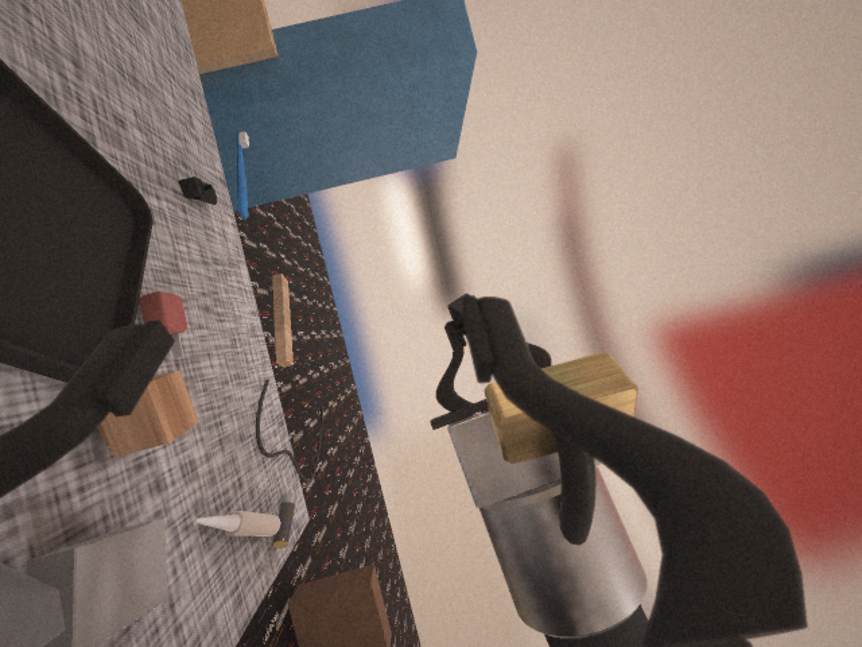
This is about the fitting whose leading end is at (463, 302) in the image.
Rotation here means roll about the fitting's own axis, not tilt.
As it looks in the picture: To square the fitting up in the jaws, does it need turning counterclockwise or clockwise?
clockwise

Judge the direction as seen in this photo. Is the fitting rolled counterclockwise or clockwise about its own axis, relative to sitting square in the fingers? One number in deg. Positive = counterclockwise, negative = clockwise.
22

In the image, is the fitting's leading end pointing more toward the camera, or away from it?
toward

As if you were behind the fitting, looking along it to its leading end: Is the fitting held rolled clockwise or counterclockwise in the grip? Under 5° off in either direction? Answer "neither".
clockwise
